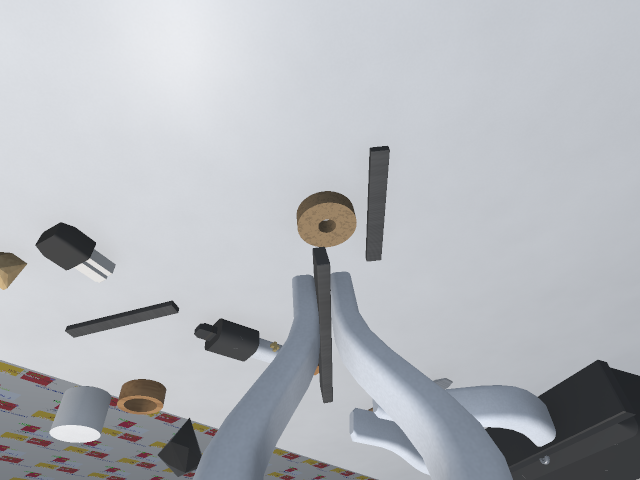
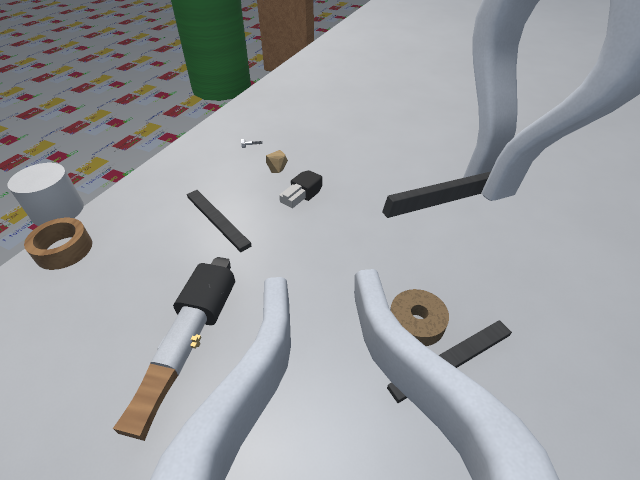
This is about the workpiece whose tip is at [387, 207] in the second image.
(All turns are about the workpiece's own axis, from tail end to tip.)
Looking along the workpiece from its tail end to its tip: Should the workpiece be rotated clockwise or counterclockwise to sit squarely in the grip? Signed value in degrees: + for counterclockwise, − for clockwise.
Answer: -5
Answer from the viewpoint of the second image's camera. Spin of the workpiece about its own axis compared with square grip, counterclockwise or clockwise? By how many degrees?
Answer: 5° clockwise
